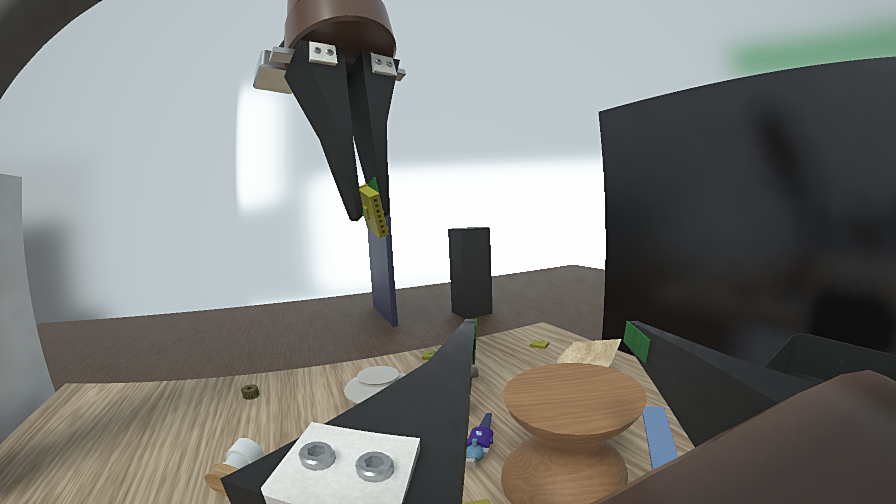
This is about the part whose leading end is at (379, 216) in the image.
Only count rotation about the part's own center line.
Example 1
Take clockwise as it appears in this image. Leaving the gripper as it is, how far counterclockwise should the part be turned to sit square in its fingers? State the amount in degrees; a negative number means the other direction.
-22

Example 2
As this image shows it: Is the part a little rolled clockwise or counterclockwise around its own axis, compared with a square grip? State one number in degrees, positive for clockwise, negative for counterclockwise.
-22

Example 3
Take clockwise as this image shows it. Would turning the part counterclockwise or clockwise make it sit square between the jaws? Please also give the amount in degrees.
22° clockwise
